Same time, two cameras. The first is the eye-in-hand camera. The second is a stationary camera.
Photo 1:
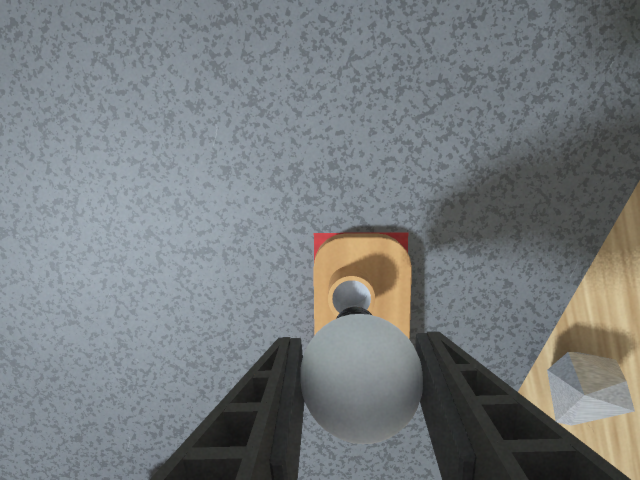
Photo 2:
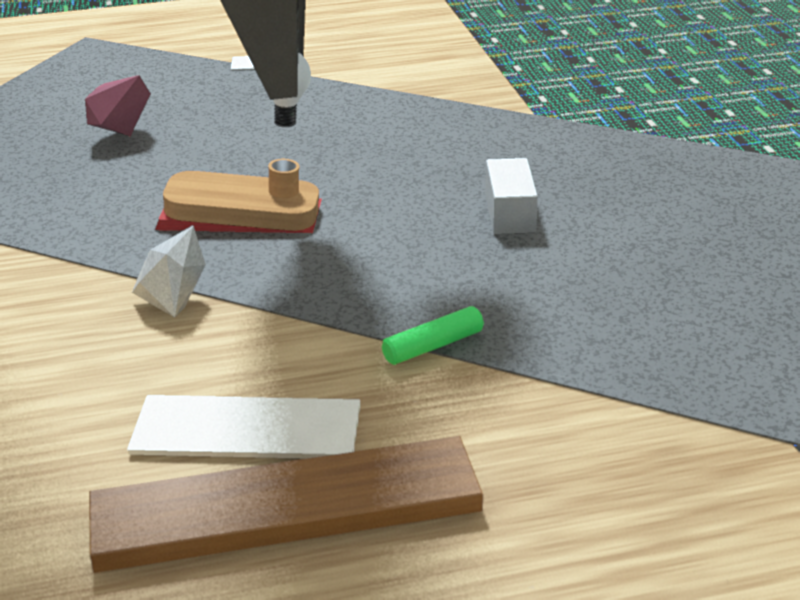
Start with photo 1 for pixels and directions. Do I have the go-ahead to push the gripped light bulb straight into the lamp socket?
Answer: Yes. It's lined up and straight, so push it straight in.
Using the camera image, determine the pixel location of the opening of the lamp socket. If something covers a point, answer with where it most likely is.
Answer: (351,298)
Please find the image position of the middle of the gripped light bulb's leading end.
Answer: (354,325)
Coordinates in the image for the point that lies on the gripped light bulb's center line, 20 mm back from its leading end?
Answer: (358,359)
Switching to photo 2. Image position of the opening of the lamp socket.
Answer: (283,165)
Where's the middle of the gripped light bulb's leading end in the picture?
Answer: (285,123)
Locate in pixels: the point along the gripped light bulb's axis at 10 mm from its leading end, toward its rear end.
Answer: (285,105)
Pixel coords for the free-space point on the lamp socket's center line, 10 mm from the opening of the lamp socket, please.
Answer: (284,148)
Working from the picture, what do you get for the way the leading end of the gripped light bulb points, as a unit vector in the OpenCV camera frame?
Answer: [-0.06, 0.84, 0.55]
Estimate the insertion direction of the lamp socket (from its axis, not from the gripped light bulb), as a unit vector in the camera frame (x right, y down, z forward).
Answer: [-0.06, 0.83, 0.55]
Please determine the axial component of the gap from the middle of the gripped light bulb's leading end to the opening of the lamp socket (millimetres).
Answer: 24.9
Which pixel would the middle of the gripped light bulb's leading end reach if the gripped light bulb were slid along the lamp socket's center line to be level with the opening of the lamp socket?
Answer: (284,165)
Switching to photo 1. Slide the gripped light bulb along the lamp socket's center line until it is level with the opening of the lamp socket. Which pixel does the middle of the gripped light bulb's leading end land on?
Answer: (351,297)
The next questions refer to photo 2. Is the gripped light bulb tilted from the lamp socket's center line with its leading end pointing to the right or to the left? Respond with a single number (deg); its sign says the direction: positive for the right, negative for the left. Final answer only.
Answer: 0
